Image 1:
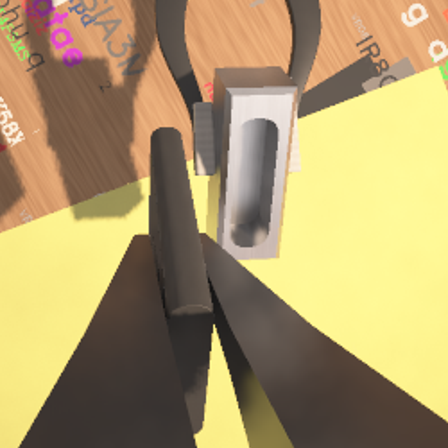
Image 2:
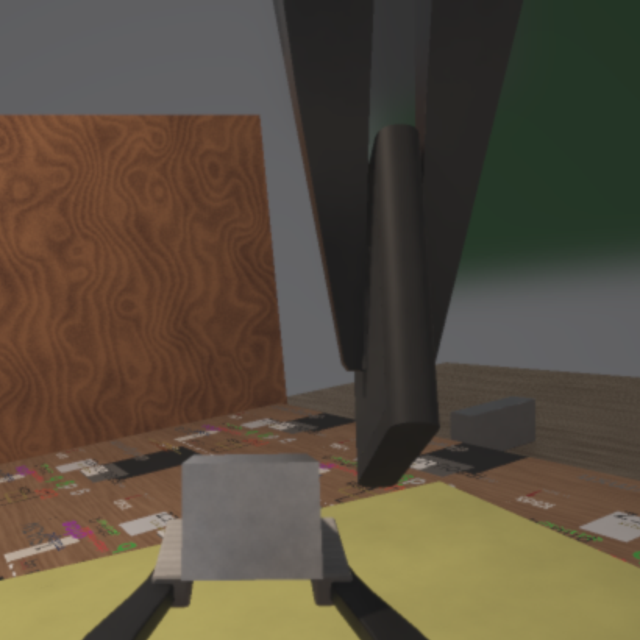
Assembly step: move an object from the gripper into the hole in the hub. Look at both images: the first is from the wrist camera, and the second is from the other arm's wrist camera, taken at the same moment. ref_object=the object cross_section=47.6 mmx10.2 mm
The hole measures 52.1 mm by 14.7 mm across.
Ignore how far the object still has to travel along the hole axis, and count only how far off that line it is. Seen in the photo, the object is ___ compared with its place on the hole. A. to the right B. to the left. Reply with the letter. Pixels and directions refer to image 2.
A

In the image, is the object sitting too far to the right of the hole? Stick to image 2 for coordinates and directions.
Yes

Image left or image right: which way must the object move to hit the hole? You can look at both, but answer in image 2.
Image left

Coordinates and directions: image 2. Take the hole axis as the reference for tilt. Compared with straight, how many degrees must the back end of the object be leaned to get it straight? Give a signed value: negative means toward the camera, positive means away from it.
-7.4°

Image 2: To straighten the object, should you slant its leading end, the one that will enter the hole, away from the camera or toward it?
away

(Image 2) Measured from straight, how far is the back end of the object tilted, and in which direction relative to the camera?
7.4°, away from the camera
